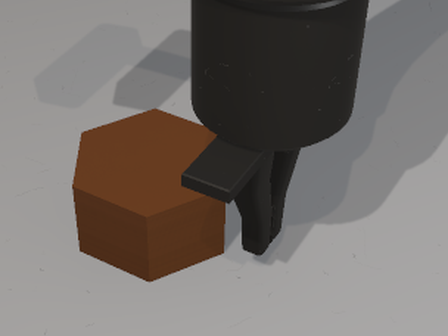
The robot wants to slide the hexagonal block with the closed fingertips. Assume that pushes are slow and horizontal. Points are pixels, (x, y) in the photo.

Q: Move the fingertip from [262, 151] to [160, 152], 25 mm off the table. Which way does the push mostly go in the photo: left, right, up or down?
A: left

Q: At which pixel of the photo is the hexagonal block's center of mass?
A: [152, 192]

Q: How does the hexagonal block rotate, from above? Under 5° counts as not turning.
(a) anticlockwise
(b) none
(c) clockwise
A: a
